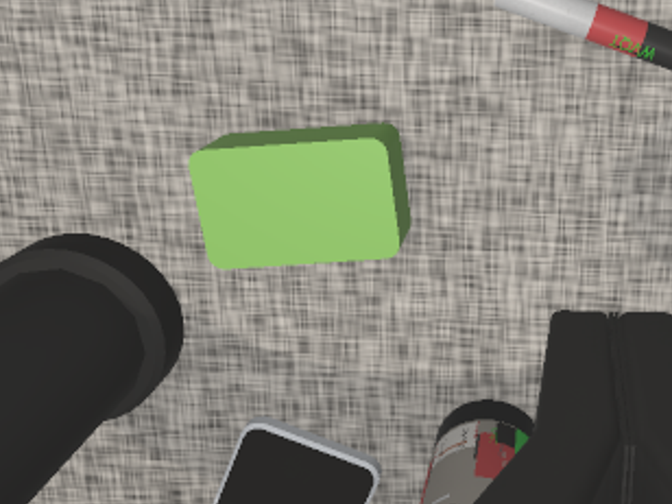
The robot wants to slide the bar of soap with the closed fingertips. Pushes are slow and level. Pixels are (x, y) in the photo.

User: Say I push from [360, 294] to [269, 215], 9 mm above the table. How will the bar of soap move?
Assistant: It slides, and turns clockwise by about 20° (seen from above).
